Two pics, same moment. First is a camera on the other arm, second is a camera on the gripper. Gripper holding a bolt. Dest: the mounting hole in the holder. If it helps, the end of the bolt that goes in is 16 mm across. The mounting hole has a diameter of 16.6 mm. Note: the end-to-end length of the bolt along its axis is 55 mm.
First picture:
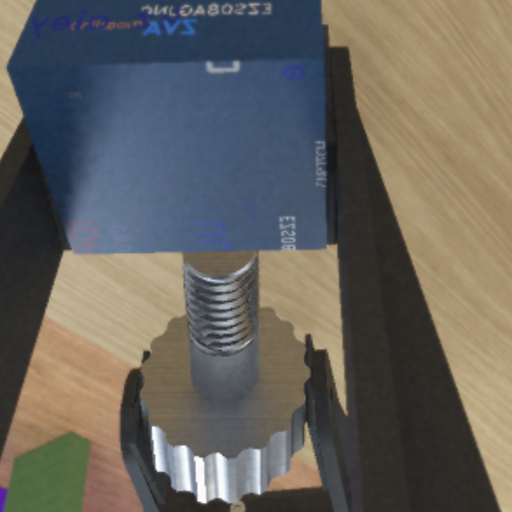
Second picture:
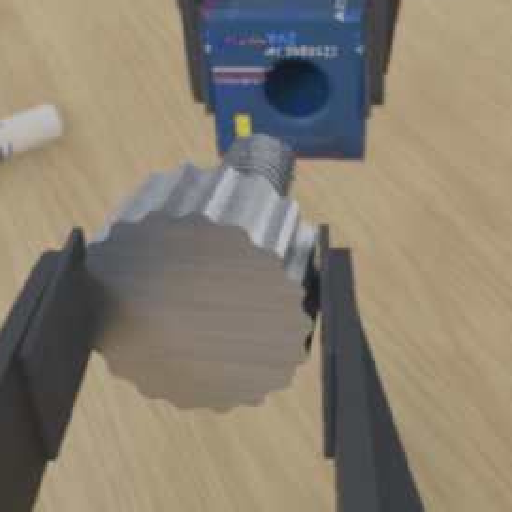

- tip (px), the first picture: (220, 246)
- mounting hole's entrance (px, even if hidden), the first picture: (227, 150)
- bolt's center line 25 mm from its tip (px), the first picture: (223, 329)
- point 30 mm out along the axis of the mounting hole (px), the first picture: (239, 247)
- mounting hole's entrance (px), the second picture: (295, 92)
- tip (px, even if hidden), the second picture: (261, 165)
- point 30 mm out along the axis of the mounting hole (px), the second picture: (280, 162)
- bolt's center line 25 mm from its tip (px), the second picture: (234, 223)
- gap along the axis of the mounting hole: 3.04 cm
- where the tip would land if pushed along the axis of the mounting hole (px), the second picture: (279, 94)
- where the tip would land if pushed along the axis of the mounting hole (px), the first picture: (204, 147)
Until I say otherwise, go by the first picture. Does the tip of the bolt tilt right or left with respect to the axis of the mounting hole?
right
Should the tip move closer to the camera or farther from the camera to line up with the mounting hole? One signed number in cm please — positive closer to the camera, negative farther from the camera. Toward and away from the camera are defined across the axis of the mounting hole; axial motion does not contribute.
+0.14
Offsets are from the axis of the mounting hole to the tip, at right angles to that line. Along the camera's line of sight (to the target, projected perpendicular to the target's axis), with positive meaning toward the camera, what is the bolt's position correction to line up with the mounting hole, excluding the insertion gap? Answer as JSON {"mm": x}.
{"mm": 1.4}
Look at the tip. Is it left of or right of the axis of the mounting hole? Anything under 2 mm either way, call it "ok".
left
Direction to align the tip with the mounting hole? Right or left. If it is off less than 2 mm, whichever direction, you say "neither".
right
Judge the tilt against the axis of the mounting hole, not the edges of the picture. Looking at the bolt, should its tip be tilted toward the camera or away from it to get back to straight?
toward
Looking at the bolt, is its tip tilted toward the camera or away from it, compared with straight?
away
